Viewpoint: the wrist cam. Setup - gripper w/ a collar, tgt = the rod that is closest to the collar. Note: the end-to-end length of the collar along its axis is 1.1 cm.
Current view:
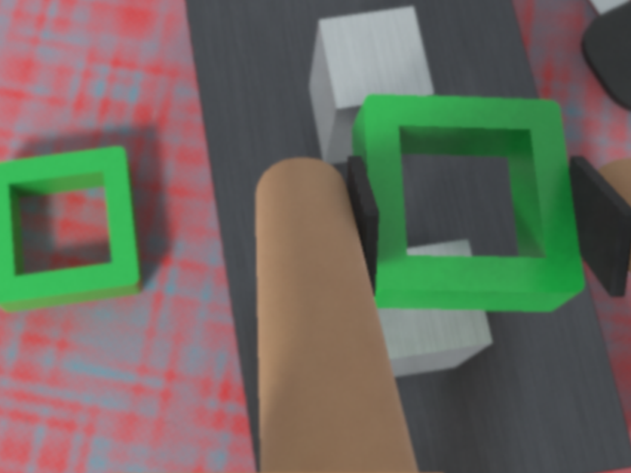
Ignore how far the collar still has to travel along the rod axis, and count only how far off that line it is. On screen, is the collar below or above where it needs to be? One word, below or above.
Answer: above
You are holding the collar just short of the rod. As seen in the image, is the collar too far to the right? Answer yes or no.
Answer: Yes
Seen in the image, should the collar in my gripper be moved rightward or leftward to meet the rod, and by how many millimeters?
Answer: Leftward, 2.3 mm
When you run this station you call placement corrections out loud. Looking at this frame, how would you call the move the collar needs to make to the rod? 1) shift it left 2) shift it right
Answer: 1
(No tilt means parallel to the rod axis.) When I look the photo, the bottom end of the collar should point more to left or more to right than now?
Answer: right
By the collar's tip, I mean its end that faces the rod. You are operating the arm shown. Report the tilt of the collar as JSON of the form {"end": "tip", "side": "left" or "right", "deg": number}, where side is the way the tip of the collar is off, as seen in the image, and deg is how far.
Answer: {"end": "tip", "side": "left", "deg": 4.8}
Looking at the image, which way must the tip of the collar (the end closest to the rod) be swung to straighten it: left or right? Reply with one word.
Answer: right
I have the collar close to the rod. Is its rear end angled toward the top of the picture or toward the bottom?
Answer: Top
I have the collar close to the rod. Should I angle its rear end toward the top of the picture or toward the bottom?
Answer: Bottom
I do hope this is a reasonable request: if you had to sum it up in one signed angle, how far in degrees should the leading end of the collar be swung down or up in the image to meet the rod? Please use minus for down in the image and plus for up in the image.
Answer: +4.1°
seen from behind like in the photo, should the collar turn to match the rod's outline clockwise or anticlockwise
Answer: anticlockwise
